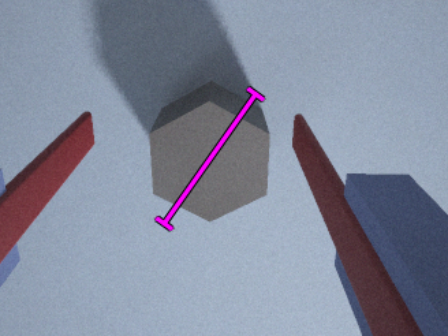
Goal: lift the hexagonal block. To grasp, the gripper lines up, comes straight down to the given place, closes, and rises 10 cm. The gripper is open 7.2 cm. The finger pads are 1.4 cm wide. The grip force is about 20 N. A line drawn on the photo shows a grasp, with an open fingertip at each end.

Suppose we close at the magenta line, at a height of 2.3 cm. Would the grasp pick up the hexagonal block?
Yes.
